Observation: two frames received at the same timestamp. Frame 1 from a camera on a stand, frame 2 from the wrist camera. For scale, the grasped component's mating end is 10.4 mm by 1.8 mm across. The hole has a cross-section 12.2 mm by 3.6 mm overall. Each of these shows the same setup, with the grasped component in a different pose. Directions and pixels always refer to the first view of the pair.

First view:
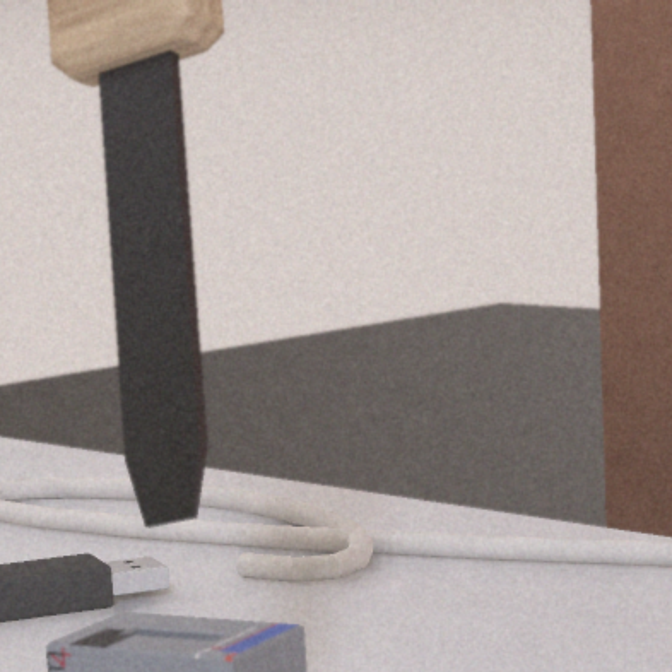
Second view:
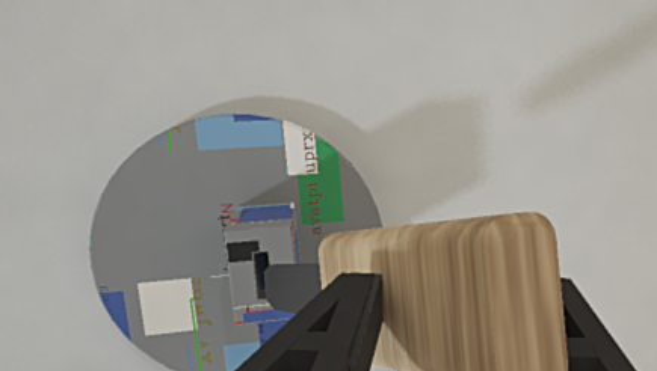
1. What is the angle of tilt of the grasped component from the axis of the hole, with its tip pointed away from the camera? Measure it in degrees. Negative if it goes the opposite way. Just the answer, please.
-21.6
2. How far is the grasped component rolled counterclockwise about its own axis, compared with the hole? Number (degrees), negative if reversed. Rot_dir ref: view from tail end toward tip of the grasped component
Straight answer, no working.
-1.8
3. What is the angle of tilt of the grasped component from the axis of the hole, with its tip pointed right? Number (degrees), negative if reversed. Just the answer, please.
0.0
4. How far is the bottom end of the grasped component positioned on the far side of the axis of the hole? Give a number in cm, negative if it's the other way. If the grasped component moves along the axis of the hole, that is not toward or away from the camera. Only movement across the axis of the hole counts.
0.2
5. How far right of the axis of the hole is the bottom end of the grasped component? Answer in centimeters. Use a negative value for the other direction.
0.0
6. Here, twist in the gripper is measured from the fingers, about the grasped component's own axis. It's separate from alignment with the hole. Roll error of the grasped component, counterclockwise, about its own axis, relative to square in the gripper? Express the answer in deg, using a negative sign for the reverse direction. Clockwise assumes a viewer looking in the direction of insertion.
7.7
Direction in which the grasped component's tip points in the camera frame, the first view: [0.07, 0.99, -0.15]

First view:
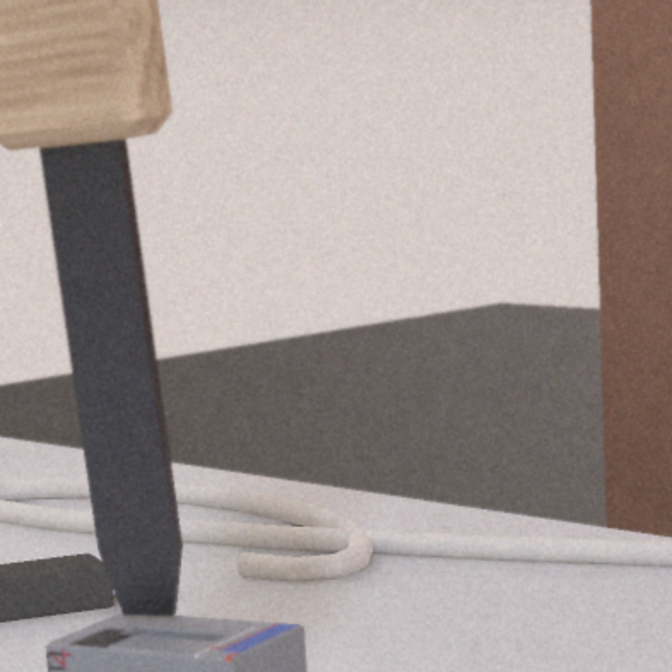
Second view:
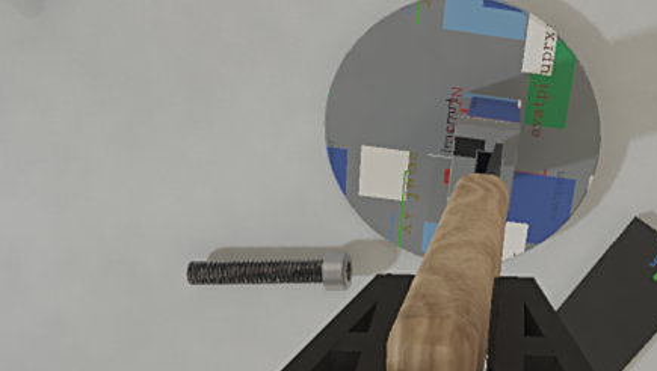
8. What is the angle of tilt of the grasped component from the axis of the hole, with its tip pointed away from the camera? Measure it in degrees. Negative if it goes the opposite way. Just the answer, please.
0.5
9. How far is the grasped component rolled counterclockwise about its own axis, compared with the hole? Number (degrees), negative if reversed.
2.2
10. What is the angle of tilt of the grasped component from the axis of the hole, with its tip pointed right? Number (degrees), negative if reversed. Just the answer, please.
3.8
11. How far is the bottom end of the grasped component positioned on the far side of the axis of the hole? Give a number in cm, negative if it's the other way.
0.6
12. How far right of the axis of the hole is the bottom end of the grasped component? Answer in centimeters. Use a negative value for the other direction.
-0.3
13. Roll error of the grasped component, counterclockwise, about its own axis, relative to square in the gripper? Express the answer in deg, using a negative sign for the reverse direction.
-4.4
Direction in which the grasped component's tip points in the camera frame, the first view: [0.13, 0.96, 0.24]

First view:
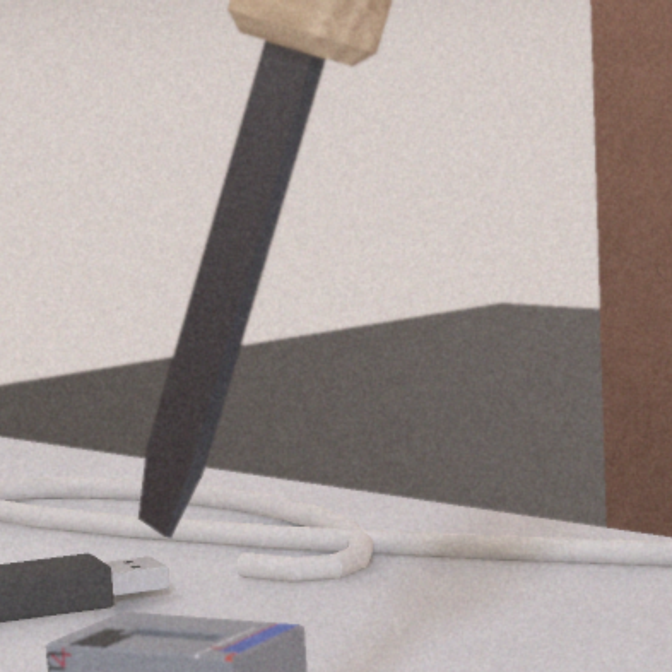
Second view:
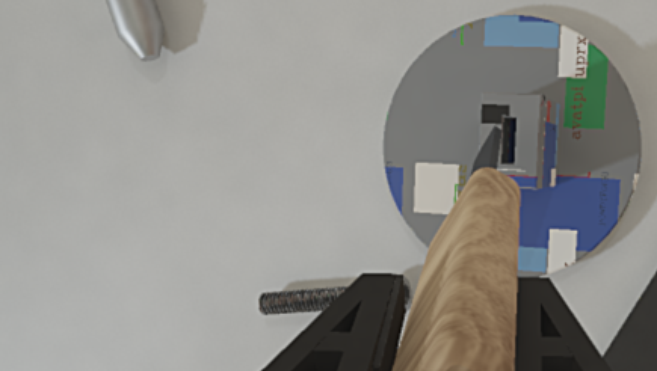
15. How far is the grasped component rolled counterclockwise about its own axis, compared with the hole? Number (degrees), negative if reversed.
-29.7
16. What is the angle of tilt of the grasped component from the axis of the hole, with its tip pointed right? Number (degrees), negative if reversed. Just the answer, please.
-20.1
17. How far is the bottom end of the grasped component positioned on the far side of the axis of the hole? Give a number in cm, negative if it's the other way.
-0.2
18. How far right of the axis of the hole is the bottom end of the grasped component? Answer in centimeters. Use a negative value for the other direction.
-0.1
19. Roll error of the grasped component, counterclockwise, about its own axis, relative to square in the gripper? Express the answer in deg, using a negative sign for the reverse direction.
-29.7
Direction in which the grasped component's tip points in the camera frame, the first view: [-0.28, 0.93, 0.22]
